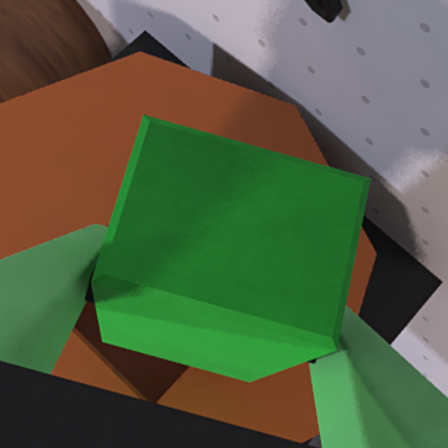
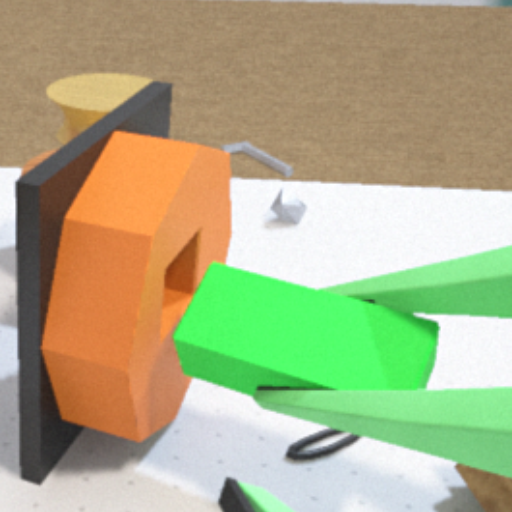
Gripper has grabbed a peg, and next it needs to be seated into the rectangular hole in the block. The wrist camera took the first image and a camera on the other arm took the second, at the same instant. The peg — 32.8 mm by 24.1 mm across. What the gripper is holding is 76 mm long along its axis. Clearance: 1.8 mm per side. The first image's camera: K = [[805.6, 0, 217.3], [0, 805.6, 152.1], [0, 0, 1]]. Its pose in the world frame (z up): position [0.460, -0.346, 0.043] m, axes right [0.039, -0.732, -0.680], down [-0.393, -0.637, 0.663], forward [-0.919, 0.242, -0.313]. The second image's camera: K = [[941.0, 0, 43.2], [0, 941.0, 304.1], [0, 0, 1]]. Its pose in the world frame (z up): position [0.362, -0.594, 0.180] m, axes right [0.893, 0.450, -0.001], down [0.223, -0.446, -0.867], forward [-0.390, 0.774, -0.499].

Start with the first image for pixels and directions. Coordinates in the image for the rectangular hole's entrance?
(139, 304)

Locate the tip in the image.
(190, 308)

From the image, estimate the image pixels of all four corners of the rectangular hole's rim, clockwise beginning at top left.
(41, 293), (126, 211), (237, 314), (153, 405)

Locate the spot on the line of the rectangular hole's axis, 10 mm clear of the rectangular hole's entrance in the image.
(137, 294)

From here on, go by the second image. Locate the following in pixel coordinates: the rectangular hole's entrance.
(181, 283)

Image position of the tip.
(195, 317)

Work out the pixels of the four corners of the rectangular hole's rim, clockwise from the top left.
(200, 228), (194, 295), (160, 341), (165, 270)

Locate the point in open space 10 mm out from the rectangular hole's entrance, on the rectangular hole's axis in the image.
(208, 289)

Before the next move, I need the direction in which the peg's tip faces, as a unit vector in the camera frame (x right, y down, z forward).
[-0.84, -0.27, 0.47]

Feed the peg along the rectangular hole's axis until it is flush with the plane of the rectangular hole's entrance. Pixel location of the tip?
(169, 311)

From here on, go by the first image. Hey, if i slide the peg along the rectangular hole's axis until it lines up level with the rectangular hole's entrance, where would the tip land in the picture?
(189, 316)

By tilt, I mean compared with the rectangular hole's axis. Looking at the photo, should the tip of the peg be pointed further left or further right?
It should be pointed further right.

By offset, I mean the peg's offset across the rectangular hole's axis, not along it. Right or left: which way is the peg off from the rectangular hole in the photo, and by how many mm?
Right, 12 mm

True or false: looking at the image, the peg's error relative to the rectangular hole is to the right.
True

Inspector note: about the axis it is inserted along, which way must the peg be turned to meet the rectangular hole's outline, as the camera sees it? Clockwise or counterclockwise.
clockwise

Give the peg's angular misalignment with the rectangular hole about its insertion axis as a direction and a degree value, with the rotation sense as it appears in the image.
anticlockwise 29 deg

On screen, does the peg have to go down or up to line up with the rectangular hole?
Up

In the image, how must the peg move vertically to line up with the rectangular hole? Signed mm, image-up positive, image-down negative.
+3 mm

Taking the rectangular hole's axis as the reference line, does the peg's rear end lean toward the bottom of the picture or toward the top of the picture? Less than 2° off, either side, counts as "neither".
Down

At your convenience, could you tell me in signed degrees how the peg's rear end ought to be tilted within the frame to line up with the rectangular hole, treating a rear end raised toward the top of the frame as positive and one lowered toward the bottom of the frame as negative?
+4°

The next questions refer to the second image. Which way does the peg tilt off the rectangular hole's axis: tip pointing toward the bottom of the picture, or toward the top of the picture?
Up

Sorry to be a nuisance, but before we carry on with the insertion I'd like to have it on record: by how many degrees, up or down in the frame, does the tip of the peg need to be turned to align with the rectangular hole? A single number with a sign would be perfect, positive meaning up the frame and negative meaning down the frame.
-3°
